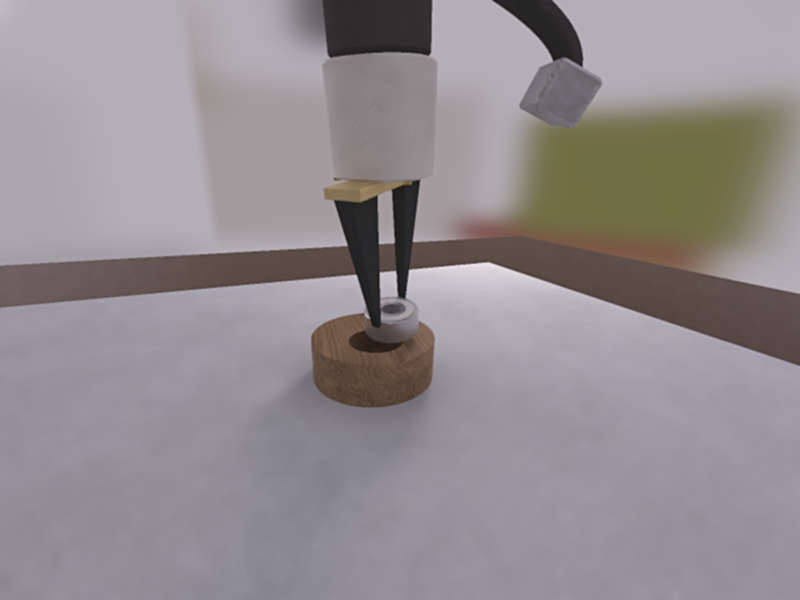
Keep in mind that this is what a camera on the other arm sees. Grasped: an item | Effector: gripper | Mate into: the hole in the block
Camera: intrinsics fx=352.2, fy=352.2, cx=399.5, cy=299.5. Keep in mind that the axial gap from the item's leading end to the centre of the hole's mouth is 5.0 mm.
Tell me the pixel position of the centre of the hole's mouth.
(376, 340)

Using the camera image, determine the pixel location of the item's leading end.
(391, 327)

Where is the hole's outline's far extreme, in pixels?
(376, 329)

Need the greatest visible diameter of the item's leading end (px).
53 px

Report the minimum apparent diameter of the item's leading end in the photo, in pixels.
28 px

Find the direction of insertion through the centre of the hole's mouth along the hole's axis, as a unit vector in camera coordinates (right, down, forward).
[-0.02, 0.95, 0.32]

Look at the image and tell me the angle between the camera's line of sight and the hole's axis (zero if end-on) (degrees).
65°

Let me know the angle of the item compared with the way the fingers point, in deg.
0°

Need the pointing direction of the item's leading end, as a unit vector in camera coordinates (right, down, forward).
[0.02, 0.89, 0.46]

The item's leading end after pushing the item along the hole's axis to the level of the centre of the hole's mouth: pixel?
(391, 334)

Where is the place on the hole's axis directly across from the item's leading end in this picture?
(376, 333)

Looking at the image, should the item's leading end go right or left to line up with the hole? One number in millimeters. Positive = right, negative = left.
-11.5

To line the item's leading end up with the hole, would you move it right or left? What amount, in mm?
left, 11.5 mm

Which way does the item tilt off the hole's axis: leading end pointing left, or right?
right

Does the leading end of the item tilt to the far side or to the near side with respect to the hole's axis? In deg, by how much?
far side, 9°

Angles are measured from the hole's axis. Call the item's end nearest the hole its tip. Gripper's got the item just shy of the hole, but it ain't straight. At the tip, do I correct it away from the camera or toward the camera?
Toward

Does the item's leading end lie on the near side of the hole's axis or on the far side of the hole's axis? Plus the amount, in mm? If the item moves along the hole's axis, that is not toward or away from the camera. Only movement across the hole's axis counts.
far side, 11.0 mm

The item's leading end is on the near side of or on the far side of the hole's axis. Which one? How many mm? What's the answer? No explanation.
far side, 11.0 mm
